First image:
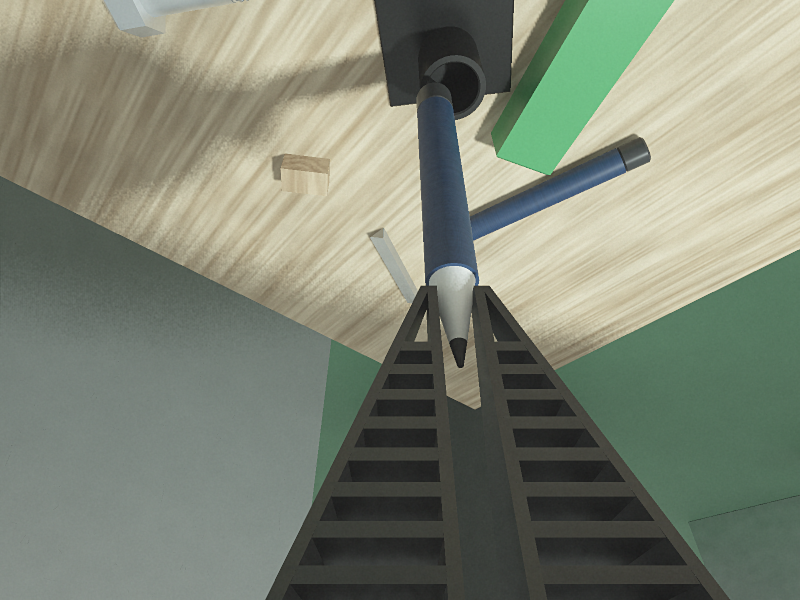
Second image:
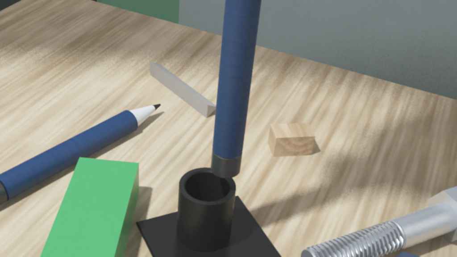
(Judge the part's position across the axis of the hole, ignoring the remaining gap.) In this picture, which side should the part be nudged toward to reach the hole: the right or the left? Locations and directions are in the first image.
It should be nudged toward the right.
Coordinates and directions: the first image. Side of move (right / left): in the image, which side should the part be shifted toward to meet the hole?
Right
